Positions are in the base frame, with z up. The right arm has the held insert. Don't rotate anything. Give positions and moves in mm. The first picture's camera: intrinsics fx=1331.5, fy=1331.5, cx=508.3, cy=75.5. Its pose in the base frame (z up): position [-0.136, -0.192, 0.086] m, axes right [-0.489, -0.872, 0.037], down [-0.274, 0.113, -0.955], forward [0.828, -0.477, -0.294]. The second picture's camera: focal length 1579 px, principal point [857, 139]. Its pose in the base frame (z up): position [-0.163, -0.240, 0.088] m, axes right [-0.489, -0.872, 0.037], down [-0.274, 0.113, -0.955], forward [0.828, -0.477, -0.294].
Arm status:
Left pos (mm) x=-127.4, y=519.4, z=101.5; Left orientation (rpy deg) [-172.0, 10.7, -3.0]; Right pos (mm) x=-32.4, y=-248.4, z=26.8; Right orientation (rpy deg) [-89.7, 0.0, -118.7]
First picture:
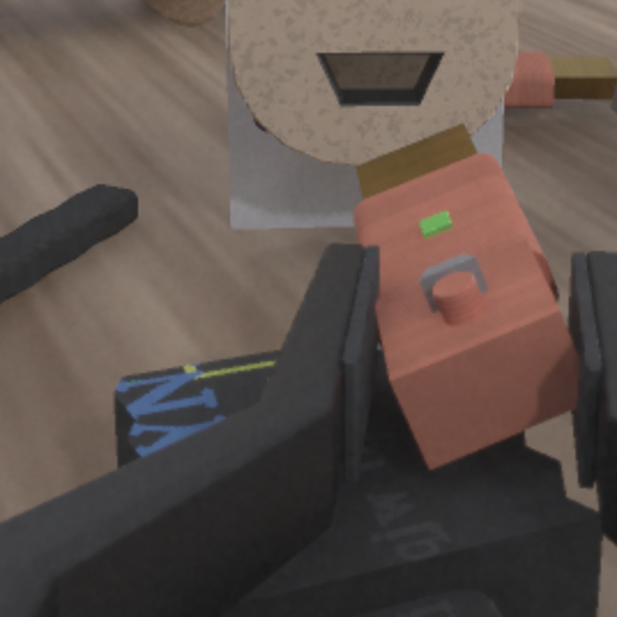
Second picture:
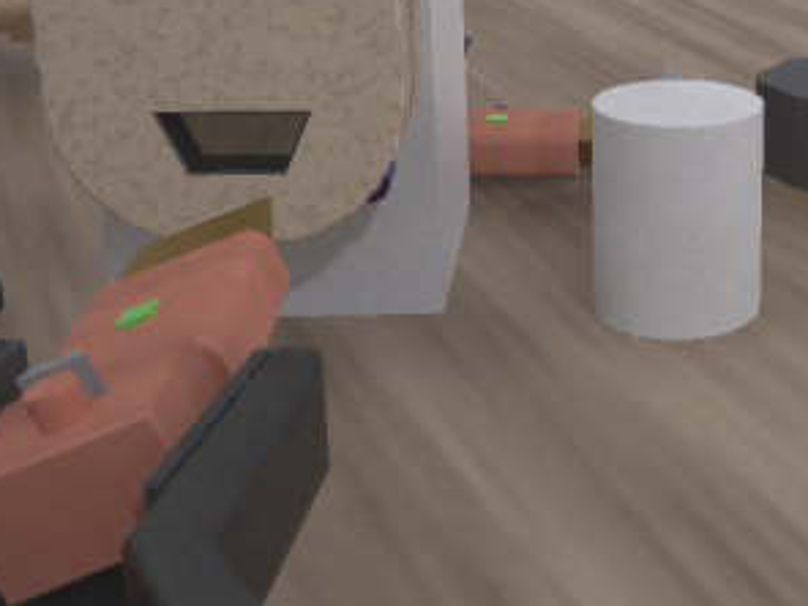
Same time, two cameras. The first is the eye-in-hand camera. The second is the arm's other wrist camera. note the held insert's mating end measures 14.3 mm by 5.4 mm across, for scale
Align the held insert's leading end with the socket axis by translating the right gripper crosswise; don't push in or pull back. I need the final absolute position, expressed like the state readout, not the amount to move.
x=-31.3, y=-245.4, z=30.3
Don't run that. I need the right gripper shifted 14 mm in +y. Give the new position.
x=-32.4, y=-234.4, z=26.8
